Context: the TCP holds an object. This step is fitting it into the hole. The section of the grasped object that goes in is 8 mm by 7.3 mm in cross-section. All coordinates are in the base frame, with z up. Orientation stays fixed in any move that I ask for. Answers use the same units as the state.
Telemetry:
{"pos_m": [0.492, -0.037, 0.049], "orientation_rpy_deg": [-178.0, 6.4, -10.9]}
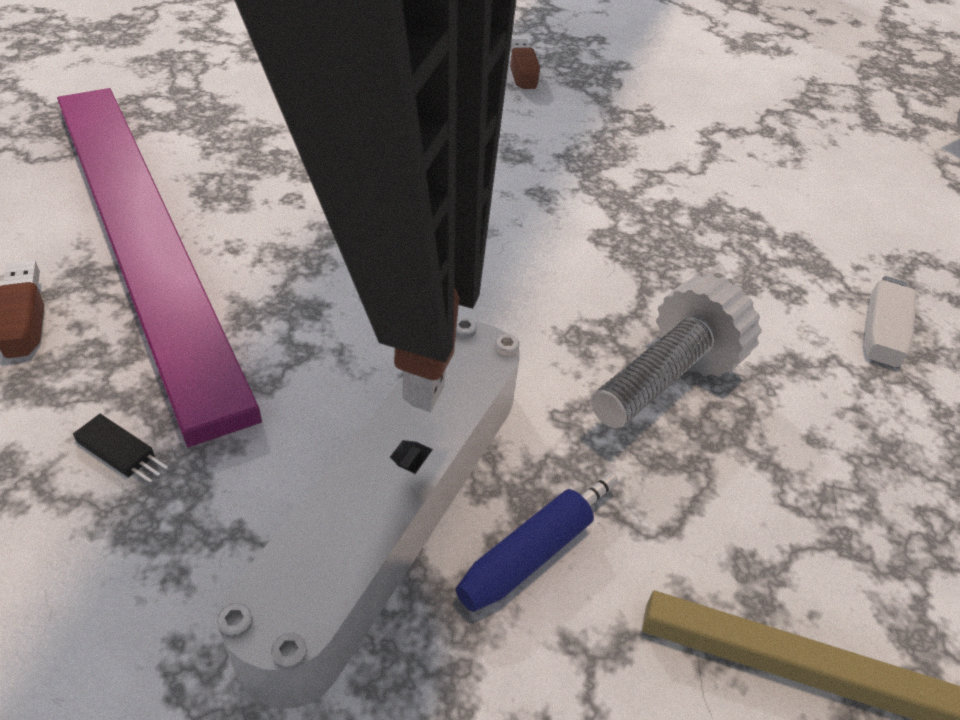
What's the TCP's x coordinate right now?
0.492 m

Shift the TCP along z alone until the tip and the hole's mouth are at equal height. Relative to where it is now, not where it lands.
[0.000, 0.000, -0.019]

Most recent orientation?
[-178.0, 6.4, -10.9]

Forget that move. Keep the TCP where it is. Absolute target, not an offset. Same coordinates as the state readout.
[0.492, -0.037, 0.049]
